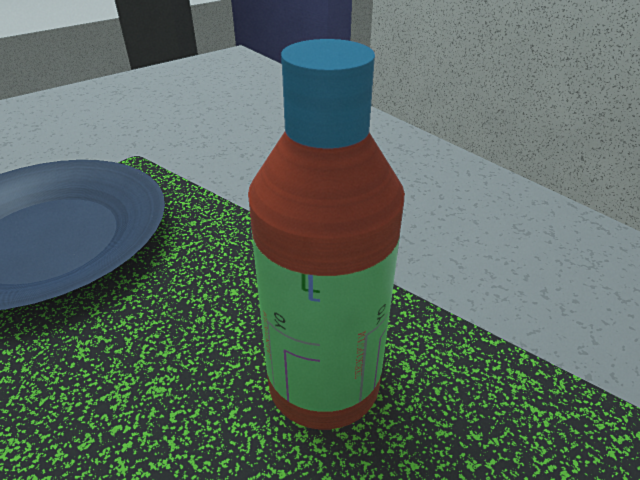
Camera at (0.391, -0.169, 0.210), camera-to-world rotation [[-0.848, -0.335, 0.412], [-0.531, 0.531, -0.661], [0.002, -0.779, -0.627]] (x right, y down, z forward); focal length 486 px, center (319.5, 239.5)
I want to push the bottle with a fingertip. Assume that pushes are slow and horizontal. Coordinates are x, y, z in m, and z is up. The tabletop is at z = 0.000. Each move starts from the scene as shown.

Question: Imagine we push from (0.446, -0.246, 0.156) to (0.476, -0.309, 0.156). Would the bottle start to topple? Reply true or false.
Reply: true

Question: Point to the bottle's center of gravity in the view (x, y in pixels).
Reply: (325, 281)

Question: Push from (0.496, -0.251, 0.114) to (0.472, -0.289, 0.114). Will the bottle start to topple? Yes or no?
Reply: Yes
